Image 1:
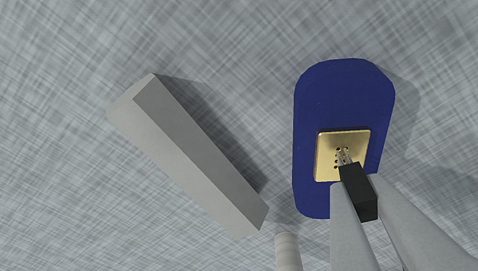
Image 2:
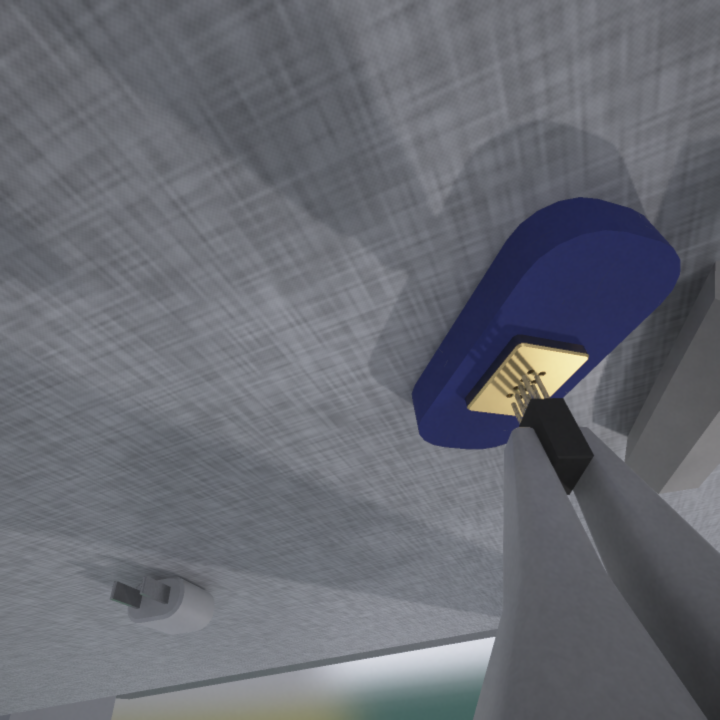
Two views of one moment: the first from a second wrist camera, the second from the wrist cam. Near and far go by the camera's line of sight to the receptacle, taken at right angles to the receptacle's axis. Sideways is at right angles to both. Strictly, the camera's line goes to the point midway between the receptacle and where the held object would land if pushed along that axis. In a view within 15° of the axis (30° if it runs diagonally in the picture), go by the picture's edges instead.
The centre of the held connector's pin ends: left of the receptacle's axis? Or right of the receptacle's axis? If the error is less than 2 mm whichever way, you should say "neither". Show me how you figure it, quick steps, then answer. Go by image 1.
Tip at (341, 157), receptacle at (341, 158)
Gap along the axis ≈ 0.8 mm
Pushed straight in, it lands at (341, 156)
Its miss has a component of 0.9 px right
Scale that way ≈ 3.19 px/mm
Offset = 0.9 / 3.19 = 0.3 mm
Answer: neither
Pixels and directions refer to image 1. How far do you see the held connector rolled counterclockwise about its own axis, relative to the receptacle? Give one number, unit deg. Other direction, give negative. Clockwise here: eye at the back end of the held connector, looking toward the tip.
+14
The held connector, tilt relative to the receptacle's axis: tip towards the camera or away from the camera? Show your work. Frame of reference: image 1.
If it were straight, the held connector would be seen about 43° from end-on
It's seen about 50° from end-on
Its back end leans 50 - 43 = 7° away from the camera, so its tip points towards the camera
Answer: towards
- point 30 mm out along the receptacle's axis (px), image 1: (374, 237)
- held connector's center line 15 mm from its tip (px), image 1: (359, 195)
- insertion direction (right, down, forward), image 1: [0.02, -0.57, 0.82]
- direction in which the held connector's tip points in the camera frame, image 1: [-0.05, -0.66, 0.75]
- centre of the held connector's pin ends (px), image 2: (524, 390)
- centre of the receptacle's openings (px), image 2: (525, 385)
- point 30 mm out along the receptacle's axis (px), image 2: (587, 535)
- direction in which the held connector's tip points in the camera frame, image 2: [-0.05, -0.66, 0.75]
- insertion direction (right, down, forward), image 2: [-0.08, -0.75, 0.66]
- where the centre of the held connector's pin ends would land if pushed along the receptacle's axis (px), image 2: (523, 387)
